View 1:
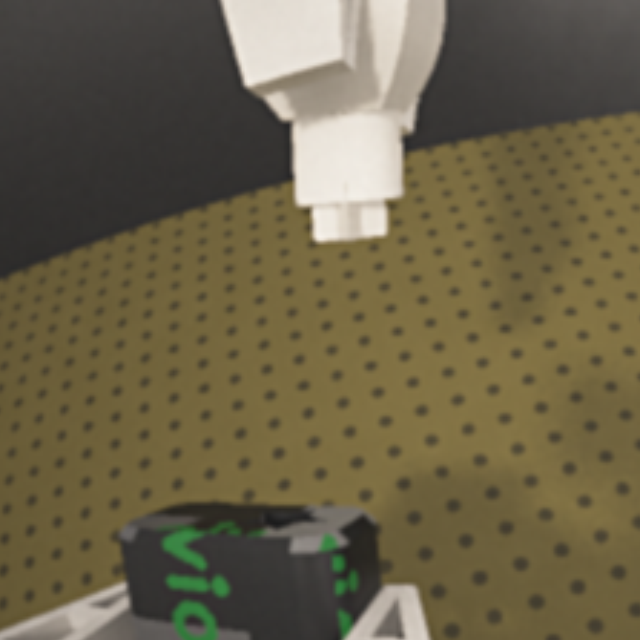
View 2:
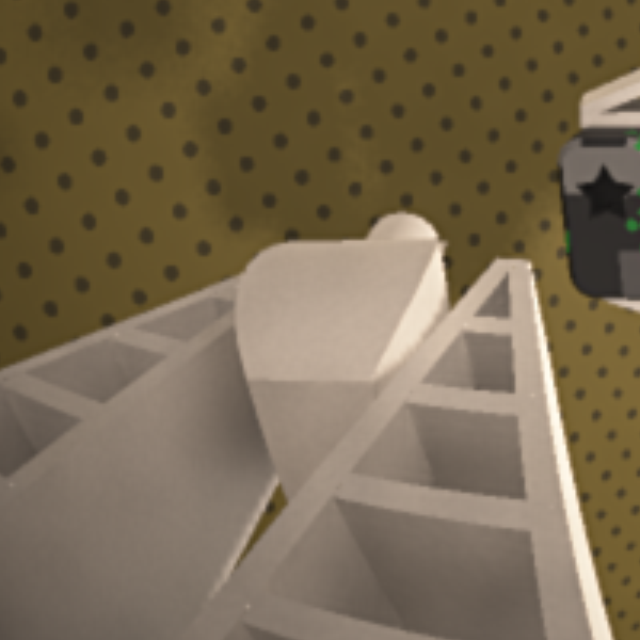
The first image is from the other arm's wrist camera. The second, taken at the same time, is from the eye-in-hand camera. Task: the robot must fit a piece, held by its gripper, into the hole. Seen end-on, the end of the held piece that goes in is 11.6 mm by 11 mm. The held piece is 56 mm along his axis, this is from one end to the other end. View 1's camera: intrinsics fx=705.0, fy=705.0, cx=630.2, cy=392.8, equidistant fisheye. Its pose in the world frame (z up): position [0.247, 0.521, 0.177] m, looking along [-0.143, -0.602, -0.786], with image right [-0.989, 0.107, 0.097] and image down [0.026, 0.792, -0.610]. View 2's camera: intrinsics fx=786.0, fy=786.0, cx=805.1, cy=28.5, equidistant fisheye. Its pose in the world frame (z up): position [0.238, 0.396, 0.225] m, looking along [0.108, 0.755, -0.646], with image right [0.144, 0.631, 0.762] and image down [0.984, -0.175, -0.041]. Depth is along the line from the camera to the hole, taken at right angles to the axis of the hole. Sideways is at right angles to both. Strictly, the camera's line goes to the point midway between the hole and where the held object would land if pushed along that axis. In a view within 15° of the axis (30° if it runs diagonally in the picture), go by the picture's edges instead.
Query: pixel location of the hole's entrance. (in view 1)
(283, 518)

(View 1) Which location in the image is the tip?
(351, 236)

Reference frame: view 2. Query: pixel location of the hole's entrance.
(605, 194)

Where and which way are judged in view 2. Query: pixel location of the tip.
(415, 253)

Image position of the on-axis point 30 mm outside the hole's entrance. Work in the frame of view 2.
(565, 250)

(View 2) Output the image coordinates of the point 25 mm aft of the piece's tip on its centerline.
(383, 320)

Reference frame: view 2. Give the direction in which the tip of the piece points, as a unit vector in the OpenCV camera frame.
[-0.29, -0.08, 0.95]

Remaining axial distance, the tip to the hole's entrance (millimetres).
40.2 mm

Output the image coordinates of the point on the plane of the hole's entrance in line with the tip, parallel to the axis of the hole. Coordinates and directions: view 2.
(499, 182)

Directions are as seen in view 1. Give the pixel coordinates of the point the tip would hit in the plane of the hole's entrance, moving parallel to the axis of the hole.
(357, 488)

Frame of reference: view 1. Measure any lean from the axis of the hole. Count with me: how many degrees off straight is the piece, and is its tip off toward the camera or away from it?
15.1 degrees, away from the camera.

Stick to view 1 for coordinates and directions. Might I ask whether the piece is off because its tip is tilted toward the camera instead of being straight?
No

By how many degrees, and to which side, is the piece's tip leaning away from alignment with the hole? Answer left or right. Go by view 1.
5.8 degrees, right

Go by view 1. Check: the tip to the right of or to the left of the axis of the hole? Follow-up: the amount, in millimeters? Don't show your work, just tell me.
11.4 mm right

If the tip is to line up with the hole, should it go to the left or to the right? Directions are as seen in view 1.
left

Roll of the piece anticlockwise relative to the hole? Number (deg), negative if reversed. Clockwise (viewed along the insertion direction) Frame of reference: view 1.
-0.1

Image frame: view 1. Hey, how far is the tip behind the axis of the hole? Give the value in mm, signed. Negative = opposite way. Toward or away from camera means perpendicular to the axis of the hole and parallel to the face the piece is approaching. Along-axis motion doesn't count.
19.6

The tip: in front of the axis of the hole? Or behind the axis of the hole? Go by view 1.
behind

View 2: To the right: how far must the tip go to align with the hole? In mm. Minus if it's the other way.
22.7
